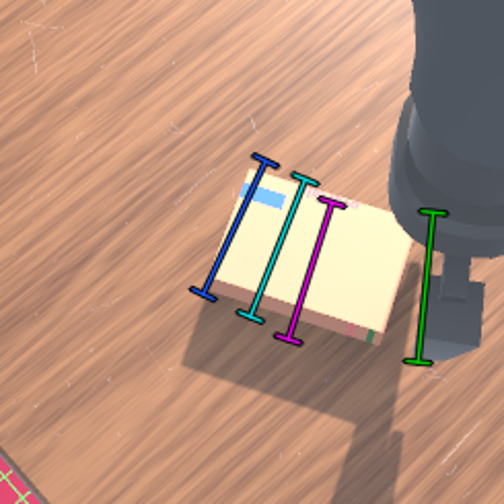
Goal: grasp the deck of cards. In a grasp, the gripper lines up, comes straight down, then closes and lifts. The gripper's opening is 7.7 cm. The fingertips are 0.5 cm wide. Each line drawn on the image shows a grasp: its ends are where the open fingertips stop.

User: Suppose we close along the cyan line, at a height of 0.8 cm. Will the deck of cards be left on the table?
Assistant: No.
